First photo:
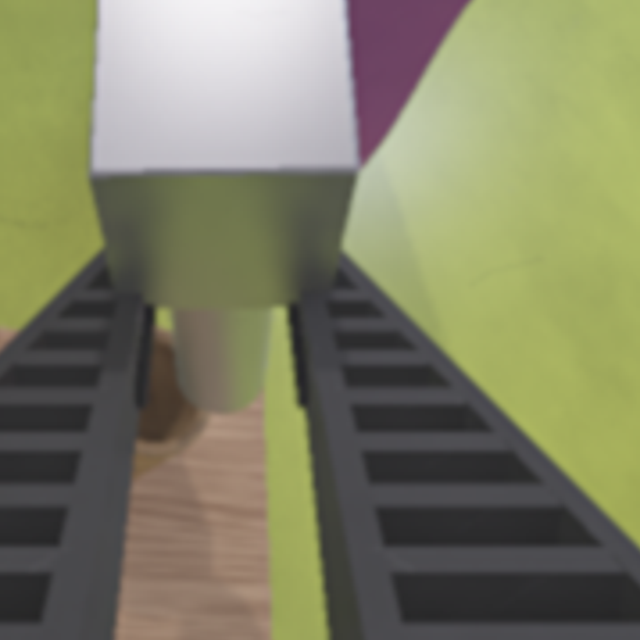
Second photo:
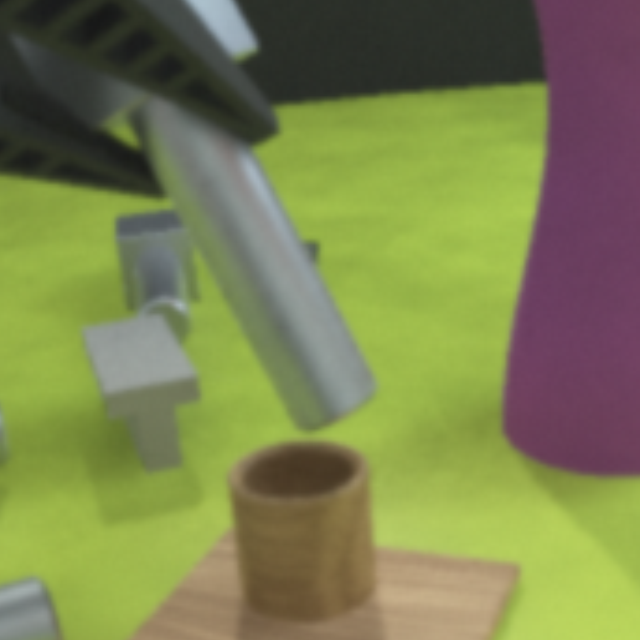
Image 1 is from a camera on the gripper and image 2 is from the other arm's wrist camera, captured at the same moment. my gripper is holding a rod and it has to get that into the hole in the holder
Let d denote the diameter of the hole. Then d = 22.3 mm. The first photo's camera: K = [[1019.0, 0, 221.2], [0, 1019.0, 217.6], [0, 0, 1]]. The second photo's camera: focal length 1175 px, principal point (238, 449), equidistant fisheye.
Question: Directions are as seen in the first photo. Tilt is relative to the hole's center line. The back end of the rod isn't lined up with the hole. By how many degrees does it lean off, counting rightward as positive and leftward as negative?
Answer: -25°
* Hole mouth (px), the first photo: (153, 387)
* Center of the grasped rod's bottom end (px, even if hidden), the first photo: (221, 373)
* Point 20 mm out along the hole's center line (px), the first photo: (192, 356)
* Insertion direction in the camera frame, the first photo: [-0.42, 0.43, 0.80]
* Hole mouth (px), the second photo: (297, 468)
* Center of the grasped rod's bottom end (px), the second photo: (339, 411)
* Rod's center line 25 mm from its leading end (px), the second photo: (275, 292)
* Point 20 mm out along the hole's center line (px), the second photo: (288, 372)
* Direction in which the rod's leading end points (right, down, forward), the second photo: [0.48, 0.86, 0.20]
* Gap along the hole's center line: 13 mm
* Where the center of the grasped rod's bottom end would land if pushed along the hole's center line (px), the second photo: (344, 472)
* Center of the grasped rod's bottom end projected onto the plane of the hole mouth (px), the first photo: (195, 391)
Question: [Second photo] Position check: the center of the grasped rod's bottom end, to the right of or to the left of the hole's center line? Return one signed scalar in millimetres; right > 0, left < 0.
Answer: 9
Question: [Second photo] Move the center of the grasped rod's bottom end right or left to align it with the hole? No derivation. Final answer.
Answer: Left
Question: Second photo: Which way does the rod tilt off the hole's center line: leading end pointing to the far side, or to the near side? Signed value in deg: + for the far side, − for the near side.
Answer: -11
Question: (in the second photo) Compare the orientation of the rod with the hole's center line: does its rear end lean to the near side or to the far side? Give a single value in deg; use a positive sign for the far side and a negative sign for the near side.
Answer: 11
